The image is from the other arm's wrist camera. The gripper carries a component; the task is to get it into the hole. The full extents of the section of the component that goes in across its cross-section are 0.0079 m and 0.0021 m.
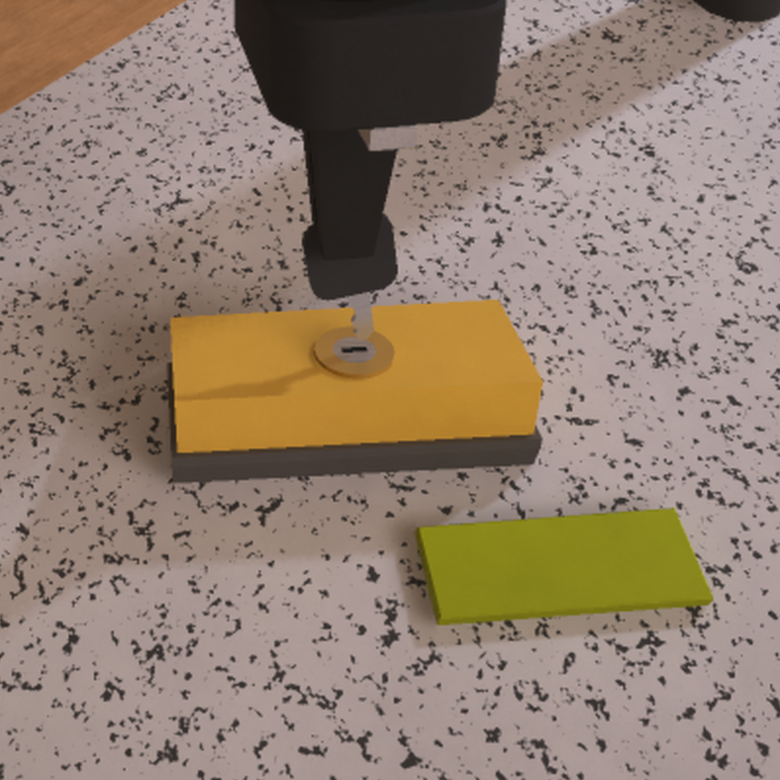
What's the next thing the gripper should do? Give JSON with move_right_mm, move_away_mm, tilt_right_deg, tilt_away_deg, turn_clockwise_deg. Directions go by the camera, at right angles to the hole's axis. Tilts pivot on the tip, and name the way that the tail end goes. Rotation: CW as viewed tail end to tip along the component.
{"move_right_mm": -2.4, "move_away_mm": -0.5, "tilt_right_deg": 9, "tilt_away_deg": 2, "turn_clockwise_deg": 3}

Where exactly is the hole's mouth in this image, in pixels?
[354, 349]

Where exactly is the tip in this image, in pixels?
[362, 338]

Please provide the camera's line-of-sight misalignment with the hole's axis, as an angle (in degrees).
52.8

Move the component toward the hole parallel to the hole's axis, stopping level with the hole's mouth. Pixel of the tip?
[361, 349]
